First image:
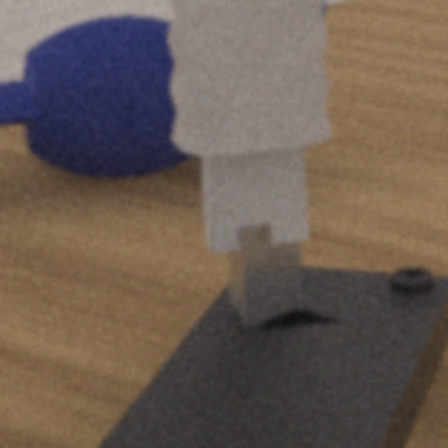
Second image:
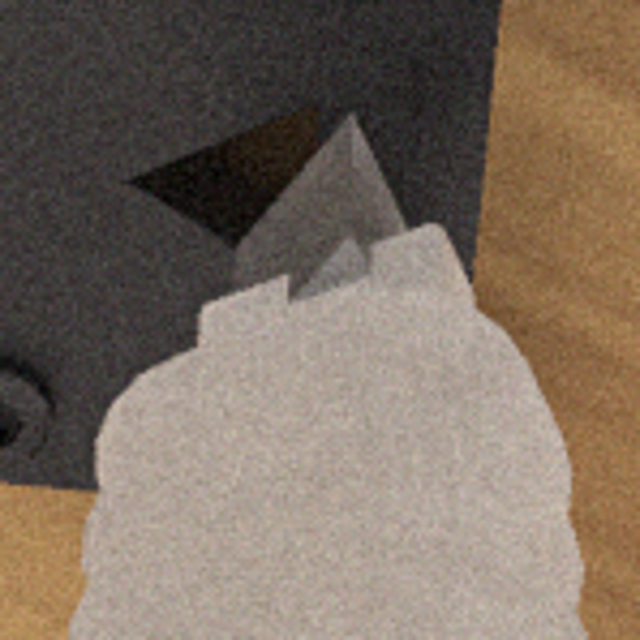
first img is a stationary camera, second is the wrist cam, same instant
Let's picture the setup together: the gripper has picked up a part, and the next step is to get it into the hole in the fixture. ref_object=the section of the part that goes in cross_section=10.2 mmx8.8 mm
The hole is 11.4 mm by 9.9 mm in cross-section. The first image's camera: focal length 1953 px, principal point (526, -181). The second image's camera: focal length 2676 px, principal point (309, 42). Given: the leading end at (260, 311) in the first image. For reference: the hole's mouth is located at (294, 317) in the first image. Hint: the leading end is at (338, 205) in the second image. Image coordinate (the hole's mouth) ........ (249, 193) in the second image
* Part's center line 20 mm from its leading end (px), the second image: (334, 419)
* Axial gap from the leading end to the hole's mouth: 0.4 mm
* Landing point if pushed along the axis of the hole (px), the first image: (260, 314)

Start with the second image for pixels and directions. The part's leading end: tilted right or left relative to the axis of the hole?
Left

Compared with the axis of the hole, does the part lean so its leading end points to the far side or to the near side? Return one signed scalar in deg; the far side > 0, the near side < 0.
+1
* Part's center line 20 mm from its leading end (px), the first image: (253, 166)
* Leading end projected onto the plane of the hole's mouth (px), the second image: (339, 201)
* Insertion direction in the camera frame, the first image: [-0.03, 0.99, 0.10]
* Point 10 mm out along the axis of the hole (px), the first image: (296, 244)

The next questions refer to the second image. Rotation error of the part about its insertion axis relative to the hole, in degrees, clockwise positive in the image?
-27

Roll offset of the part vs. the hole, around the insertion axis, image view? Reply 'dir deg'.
ccw 27

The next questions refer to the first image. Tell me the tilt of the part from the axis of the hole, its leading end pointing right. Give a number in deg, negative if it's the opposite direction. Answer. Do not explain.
+3

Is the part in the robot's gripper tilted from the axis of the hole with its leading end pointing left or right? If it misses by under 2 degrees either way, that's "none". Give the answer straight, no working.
Right
